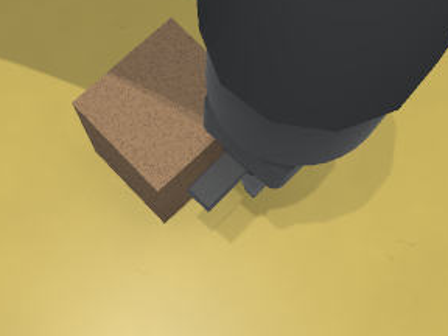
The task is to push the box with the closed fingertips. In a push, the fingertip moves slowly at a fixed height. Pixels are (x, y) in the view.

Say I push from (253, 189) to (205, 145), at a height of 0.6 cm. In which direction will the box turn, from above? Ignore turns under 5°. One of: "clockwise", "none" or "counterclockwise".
counterclockwise
